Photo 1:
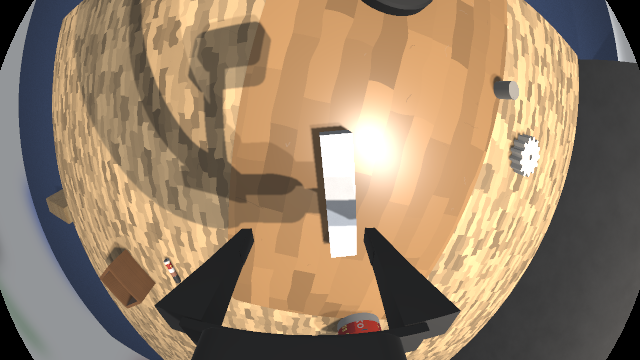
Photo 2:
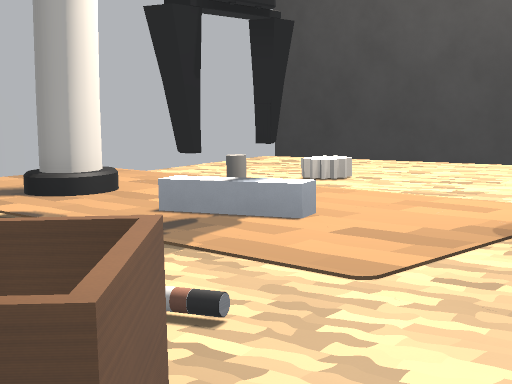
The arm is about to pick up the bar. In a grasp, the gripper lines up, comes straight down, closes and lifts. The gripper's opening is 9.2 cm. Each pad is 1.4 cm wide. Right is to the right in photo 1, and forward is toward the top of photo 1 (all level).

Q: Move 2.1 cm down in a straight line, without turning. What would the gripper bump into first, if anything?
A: Nothing
